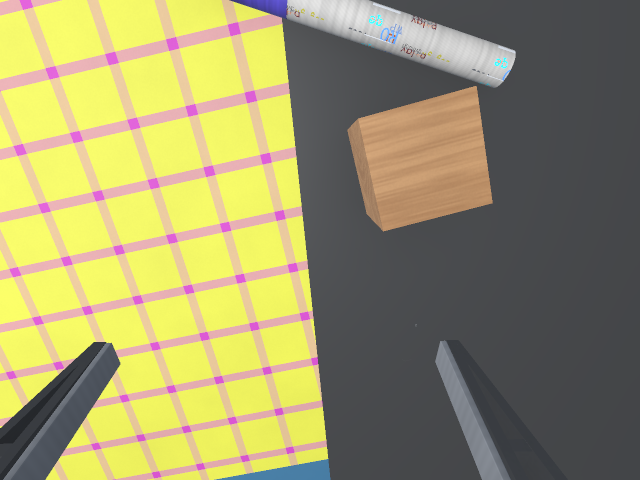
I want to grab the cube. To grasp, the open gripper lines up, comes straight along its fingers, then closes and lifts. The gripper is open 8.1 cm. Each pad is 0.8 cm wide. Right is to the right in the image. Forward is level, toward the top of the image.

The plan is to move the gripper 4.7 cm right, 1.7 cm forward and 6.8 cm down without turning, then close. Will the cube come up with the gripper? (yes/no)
no

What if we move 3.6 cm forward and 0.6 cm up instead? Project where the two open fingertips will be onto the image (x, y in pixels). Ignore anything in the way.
(74, 214) and (461, 213)

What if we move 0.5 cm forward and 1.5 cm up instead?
(67, 373) and (466, 370)
